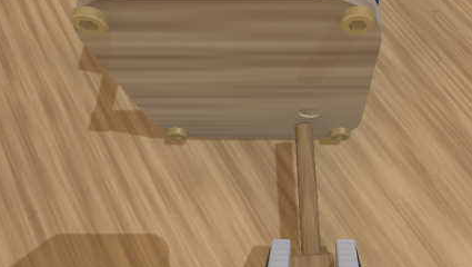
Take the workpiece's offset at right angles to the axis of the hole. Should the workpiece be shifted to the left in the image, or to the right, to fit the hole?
It should be shifted to the right.
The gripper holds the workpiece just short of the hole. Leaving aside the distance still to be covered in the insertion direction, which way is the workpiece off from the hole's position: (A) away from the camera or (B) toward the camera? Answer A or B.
A
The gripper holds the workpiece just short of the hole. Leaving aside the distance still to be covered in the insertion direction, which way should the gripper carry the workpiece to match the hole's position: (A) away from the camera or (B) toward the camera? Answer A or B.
B
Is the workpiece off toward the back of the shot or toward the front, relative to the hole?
Toward the back
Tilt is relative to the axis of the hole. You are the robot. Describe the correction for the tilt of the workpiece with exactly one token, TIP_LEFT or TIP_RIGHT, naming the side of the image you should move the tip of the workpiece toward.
TIP_RIGHT
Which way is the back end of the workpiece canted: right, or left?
It's canted right.
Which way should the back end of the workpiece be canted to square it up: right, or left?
It should be canted left.
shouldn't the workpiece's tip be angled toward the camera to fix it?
no
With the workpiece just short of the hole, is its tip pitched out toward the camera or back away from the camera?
Out toward the camera
